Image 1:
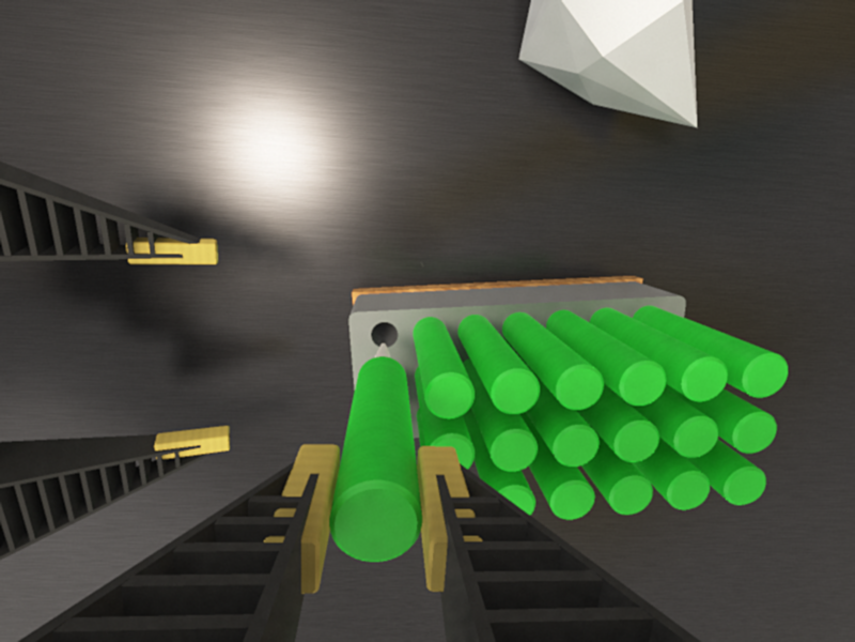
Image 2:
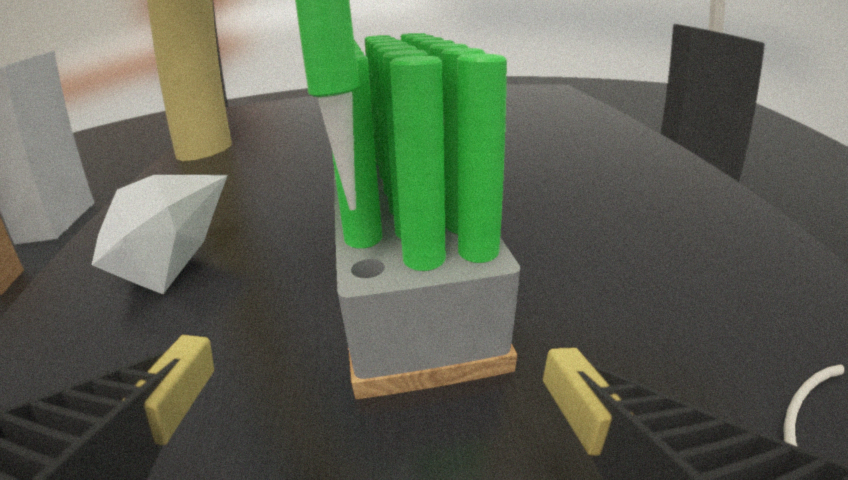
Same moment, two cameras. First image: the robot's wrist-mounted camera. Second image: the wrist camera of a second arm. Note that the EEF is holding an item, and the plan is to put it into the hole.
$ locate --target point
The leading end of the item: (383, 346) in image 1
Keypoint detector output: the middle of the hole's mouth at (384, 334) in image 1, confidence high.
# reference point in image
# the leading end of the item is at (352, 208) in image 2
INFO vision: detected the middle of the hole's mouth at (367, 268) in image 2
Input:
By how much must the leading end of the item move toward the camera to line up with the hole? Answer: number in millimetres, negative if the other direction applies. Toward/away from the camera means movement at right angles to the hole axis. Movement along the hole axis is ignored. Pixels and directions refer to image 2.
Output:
-0.1
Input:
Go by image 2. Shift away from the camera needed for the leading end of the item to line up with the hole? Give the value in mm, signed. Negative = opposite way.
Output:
0.1
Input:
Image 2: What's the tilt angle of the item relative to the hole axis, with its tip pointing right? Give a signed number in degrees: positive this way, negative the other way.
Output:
2
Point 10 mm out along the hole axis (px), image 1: (384, 341)
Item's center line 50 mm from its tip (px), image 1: (381, 389)
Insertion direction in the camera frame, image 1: [-0.08, -0.27, 0.96]
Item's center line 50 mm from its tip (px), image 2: (330, 60)
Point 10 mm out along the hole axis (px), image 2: (364, 245)
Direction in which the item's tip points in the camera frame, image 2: [0.08, 0.85, 0.52]
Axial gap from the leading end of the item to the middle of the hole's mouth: 24.9 mm
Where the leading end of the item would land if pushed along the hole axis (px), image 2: (360, 269)
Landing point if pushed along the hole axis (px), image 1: (384, 329)
